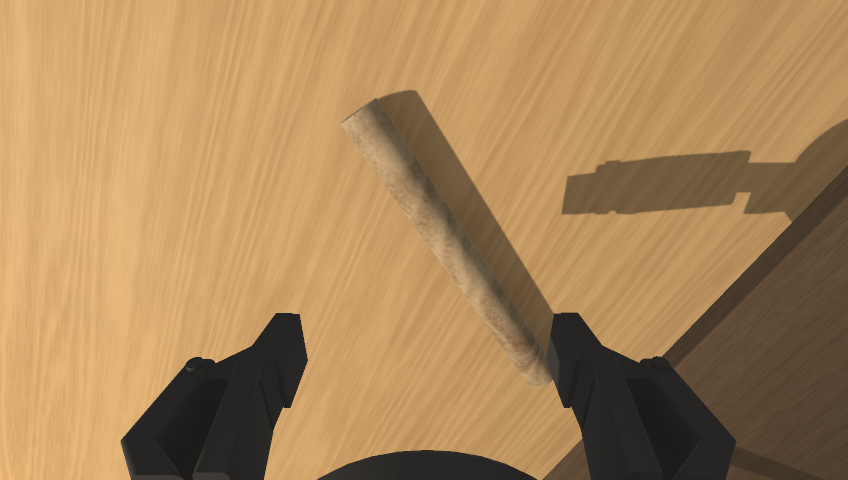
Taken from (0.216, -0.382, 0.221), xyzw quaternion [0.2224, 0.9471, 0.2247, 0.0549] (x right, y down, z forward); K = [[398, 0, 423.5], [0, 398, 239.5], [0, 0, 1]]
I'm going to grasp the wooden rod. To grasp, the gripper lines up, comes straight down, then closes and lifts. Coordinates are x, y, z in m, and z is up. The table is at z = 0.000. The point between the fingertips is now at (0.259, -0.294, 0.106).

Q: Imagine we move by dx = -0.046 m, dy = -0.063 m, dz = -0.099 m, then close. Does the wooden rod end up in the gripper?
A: No

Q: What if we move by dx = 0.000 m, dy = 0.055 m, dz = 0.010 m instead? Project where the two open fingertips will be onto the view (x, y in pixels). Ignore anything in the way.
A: (375, 451) and (600, 451)

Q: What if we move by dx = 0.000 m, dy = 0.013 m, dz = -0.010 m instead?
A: (329, 343) and (552, 343)
